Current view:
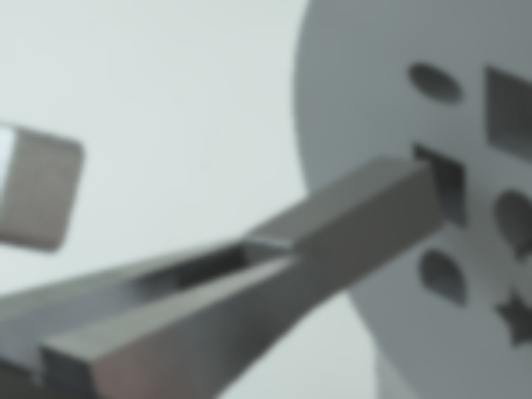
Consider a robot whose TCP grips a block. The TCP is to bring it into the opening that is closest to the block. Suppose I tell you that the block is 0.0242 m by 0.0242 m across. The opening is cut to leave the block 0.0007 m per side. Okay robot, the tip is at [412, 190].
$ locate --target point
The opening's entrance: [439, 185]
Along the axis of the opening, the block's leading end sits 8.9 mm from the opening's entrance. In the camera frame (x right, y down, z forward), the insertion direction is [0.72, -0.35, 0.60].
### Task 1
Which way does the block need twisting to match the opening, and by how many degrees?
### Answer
Clockwise, 12.5°
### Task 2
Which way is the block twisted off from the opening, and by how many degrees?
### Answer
Counterclockwise, 12.5°
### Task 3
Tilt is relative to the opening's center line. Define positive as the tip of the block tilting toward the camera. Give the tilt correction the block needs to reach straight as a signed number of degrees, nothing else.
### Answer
3.9
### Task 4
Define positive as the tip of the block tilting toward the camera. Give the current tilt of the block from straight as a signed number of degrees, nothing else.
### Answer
-3.9
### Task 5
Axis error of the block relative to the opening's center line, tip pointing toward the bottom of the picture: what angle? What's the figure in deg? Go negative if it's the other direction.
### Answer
-3.0
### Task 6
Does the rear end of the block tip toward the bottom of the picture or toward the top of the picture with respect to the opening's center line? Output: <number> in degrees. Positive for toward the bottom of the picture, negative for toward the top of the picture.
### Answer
3.0
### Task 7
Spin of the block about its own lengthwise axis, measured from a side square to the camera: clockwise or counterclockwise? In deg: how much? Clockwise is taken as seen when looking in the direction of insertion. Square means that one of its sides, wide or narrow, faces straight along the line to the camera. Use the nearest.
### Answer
clockwise, 27.4°
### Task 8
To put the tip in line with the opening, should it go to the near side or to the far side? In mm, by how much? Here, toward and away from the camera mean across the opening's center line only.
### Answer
near side, 3 mm
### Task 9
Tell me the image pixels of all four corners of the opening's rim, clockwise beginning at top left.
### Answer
[411, 141], [464, 164], [466, 230], [414, 205]
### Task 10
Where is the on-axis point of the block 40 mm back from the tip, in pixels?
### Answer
[333, 238]
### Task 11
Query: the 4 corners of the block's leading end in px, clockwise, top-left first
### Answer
[382, 156], [430, 162], [444, 224], [395, 217]
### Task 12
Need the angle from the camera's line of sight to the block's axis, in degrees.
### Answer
49.8°
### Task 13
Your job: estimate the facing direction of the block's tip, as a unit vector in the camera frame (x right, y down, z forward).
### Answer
[0.66, -0.38, 0.65]
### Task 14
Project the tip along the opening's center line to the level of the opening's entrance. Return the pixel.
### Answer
[431, 181]
